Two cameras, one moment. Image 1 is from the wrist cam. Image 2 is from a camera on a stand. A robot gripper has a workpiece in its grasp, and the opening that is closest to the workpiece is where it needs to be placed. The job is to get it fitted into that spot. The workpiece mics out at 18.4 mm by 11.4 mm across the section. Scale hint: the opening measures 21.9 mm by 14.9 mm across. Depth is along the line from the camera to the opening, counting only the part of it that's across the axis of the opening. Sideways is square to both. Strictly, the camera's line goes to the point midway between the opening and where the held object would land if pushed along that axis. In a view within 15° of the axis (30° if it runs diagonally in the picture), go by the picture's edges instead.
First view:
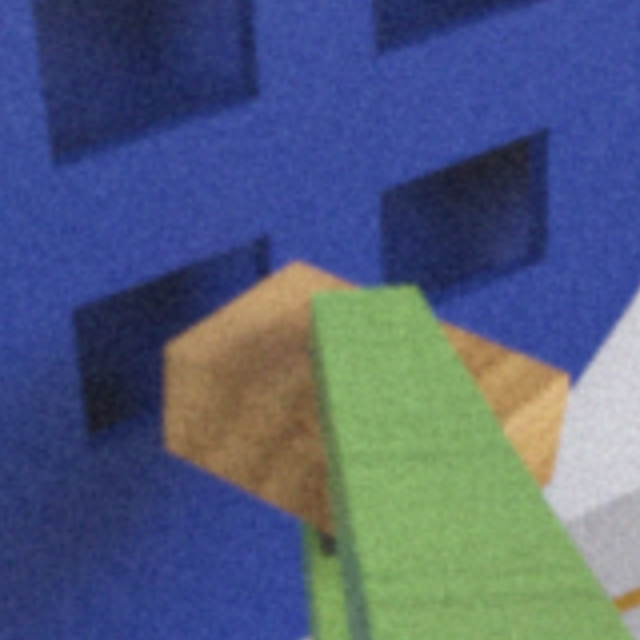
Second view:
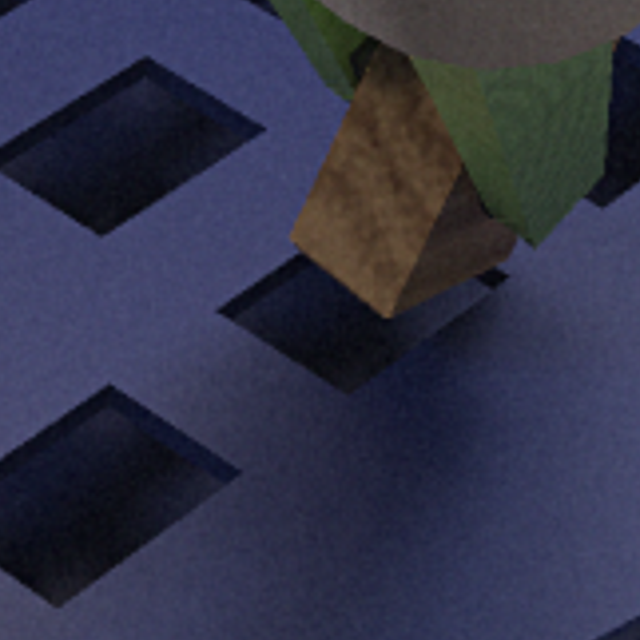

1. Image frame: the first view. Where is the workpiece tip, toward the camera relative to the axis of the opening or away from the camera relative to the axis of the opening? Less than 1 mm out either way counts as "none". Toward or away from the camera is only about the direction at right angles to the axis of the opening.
Away
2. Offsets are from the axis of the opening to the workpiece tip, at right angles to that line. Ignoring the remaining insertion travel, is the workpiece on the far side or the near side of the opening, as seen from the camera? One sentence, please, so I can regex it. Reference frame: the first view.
It is on the far side.
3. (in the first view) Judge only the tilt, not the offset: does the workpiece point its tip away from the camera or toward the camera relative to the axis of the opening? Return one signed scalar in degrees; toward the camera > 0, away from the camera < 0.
17
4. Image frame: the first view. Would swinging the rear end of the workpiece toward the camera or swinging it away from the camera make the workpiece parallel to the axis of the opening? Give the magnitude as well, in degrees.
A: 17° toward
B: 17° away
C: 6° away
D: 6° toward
A
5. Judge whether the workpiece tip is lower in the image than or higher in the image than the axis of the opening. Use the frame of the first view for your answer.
Higher
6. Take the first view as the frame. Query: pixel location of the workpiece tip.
(223, 350)
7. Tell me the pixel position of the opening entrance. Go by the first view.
(179, 342)
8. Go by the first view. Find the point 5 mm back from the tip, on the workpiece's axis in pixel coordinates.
(267, 371)
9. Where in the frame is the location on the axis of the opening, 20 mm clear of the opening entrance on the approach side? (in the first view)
(317, 419)
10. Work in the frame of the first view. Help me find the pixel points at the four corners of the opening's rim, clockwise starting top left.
(70, 309), (268, 233), (278, 373), (89, 452)
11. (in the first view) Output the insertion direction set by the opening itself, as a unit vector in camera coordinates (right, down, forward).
[-0.48, -0.37, 0.79]
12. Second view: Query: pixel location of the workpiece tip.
(396, 256)
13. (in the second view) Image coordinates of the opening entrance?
(364, 293)
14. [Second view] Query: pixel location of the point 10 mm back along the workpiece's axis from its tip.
(440, 166)
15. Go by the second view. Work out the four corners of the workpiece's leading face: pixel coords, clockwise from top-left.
(298, 249), (409, 199), (491, 264), (382, 317)
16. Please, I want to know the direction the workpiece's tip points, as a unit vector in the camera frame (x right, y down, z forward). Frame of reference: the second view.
[-0.35, 0.79, 0.51]
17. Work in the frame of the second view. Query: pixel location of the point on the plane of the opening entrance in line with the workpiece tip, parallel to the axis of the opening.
(393, 282)
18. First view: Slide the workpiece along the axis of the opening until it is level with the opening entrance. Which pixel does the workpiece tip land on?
(205, 340)
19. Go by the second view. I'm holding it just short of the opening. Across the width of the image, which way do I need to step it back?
To the left.
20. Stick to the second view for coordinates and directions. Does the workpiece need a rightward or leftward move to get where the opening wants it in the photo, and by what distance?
Leftward, 2.3 mm
